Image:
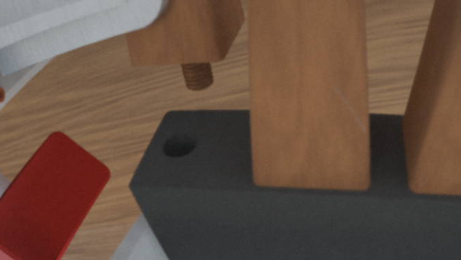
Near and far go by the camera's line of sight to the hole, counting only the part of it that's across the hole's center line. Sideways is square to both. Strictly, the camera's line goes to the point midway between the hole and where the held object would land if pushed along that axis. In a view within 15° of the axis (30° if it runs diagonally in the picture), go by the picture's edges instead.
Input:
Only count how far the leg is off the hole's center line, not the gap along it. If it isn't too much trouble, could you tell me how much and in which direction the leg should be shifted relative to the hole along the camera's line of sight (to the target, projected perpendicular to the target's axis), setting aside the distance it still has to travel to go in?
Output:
19.1 mm toward the camera

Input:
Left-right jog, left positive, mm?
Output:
9.3 mm

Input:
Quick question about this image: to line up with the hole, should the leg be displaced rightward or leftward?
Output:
It should be displaced leftward.

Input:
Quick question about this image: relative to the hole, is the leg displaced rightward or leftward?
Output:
It's displaced rightward.
